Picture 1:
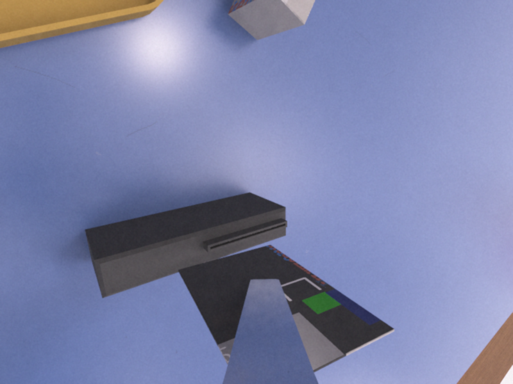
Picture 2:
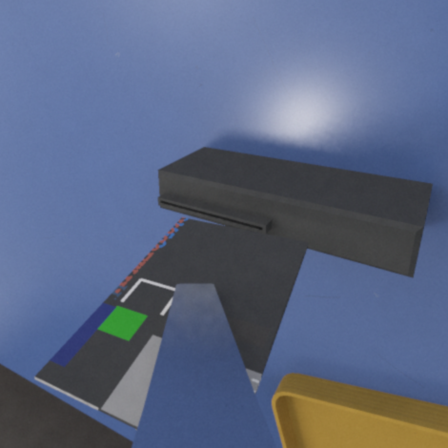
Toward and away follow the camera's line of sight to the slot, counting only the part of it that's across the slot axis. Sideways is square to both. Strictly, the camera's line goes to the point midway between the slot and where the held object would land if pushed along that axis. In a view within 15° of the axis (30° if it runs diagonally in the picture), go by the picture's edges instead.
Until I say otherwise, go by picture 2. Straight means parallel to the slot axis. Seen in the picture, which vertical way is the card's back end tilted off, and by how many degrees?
Down, 8°

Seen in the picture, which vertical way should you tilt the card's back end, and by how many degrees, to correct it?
Up, 8°

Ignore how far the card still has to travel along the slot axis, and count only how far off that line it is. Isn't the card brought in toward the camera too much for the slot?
Yes

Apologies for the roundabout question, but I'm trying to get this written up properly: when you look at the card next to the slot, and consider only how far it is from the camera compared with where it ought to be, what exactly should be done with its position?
Move it farther from the camera

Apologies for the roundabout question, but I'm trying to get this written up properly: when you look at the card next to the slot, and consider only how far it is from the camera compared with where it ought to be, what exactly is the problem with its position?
It's too close to the camera

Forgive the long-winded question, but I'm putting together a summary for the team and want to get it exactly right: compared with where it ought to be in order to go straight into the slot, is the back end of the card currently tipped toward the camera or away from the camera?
Toward

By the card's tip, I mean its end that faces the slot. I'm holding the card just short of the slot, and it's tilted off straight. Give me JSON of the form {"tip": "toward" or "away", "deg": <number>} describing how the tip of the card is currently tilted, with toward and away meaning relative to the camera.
{"tip": "away", "deg": 2}

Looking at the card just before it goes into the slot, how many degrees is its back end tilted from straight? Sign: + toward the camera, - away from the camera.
+2°

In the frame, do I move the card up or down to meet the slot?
up

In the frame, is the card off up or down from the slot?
down

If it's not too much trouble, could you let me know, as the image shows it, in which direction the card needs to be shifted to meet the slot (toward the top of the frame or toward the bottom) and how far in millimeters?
Toward the top of the frame, 14.2 mm
